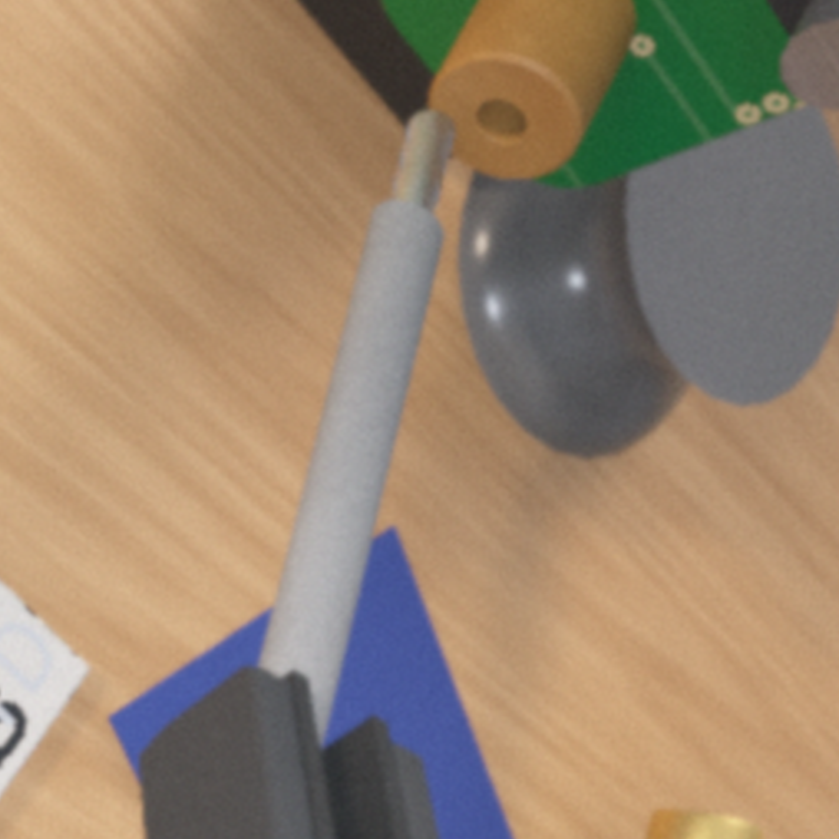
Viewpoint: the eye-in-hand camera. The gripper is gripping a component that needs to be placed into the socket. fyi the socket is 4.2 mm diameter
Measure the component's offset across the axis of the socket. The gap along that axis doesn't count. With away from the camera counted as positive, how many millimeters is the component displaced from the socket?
3.2 mm
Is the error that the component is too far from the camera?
Yes
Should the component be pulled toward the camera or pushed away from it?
pulled
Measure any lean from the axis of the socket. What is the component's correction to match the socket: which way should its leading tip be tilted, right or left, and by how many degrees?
Right, 13 degrees
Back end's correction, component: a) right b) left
b
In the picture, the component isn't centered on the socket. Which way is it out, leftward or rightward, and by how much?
Leftward, 4.8 mm
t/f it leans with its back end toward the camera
true
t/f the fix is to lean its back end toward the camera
false
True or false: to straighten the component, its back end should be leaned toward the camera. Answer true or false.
false
